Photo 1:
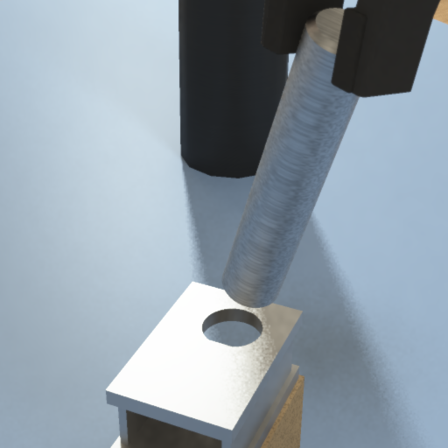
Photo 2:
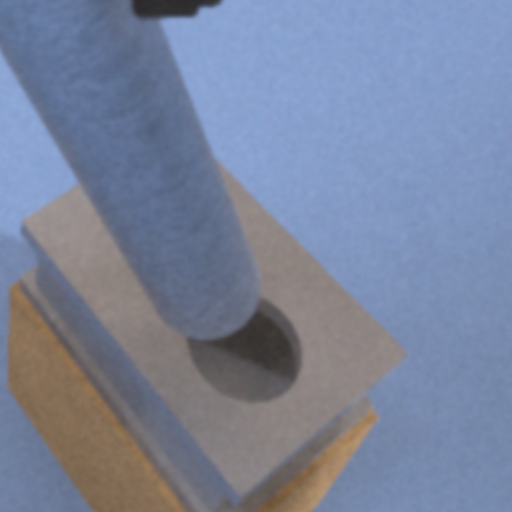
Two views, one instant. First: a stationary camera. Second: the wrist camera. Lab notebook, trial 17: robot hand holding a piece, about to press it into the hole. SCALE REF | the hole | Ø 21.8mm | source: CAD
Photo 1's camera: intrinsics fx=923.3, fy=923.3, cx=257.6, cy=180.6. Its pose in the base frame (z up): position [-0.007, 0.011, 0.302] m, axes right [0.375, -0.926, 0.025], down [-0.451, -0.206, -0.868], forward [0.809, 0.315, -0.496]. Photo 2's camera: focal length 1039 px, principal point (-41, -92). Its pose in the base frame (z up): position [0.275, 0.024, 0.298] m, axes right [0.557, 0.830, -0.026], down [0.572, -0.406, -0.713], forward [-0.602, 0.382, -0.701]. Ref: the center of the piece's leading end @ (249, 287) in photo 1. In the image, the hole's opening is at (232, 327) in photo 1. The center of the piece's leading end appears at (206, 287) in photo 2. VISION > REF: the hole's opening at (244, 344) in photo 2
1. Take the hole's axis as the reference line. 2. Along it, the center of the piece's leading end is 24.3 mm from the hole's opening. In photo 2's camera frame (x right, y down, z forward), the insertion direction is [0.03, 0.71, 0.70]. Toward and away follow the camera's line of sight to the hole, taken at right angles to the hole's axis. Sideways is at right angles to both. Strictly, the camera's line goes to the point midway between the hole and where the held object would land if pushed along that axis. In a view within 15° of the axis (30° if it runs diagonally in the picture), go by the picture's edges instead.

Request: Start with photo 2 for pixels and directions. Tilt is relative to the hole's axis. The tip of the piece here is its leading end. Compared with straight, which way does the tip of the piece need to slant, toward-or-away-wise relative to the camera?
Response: Toward the camera
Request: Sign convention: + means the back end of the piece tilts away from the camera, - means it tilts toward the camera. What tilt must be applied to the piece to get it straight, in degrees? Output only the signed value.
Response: +11
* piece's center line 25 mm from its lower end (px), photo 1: (267, 239)
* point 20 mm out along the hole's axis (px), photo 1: (232, 281)
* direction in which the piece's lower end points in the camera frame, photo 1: [-0.23, 0.68, 0.69]
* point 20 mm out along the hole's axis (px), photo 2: (262, 299)
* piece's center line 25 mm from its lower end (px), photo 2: (175, 225)
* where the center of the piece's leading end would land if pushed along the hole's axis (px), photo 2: (188, 344)
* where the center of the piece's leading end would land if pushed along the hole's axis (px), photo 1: (248, 344)
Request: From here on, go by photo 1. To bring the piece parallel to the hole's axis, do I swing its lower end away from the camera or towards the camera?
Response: towards
